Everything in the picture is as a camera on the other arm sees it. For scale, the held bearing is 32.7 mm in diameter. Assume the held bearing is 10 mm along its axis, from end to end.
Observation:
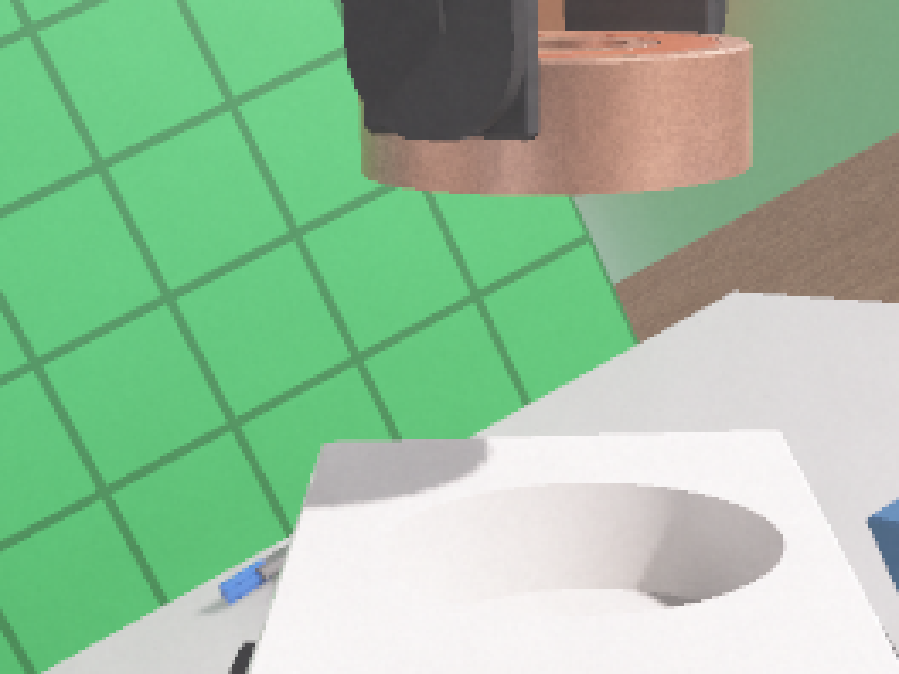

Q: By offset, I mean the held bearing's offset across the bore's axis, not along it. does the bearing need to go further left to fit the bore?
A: no

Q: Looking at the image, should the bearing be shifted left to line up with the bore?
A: No

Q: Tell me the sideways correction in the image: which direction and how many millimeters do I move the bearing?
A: Right, 1.7 mm

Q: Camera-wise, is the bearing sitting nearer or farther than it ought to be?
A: farther

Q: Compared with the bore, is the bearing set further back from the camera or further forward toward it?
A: Further back
